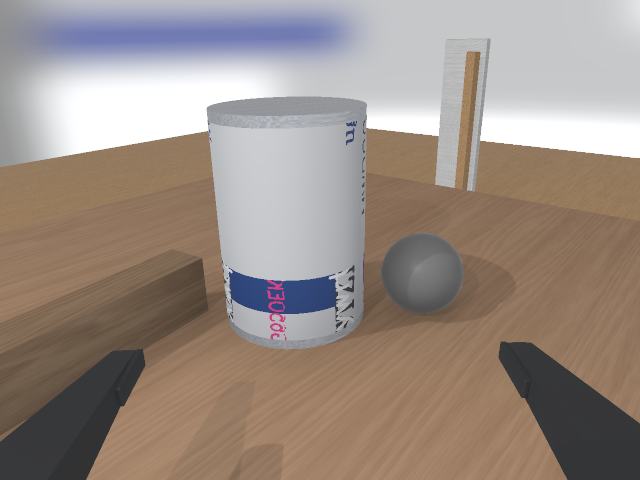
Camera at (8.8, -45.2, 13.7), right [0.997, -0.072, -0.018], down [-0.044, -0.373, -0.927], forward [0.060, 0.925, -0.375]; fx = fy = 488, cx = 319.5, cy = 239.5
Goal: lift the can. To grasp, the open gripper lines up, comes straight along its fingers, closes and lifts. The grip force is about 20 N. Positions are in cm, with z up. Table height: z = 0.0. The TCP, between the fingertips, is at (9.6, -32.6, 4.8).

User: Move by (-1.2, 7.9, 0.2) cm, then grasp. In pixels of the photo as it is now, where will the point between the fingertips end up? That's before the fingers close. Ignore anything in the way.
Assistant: (281, 249)

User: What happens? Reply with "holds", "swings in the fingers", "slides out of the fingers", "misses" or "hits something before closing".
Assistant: slides out of the fingers

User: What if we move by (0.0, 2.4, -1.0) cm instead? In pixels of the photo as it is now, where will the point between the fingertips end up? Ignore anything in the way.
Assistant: (317, 336)

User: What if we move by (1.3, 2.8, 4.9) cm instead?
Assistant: (353, 173)

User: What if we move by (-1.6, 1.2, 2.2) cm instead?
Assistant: (266, 273)

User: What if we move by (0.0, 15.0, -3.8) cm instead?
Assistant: (304, 262)
